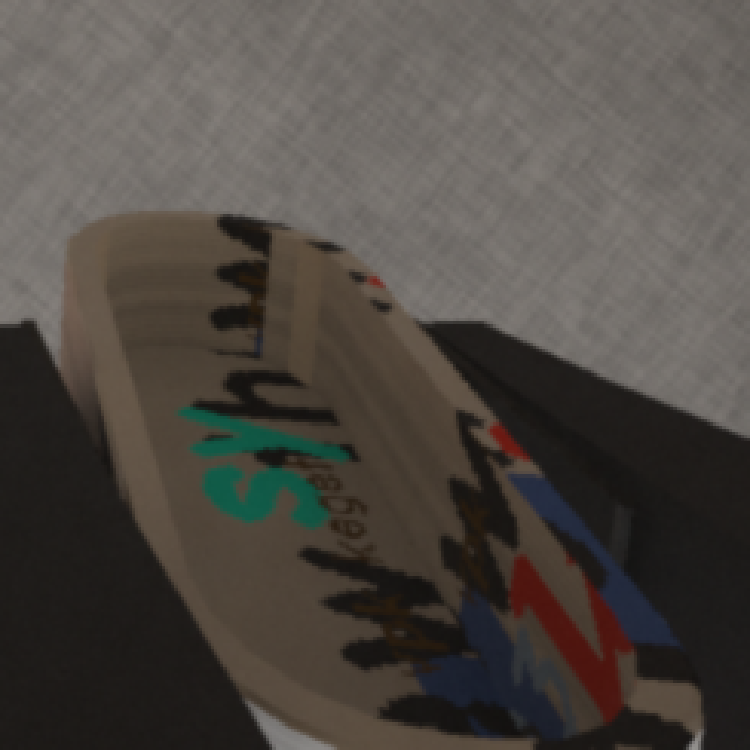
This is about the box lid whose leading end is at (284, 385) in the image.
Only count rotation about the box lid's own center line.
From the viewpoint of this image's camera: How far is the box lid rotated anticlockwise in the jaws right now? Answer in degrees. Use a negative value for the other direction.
-9
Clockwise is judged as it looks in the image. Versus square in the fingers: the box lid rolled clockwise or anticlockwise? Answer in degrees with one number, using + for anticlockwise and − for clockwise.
-9
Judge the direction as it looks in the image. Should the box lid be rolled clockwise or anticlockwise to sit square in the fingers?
Anticlockwise
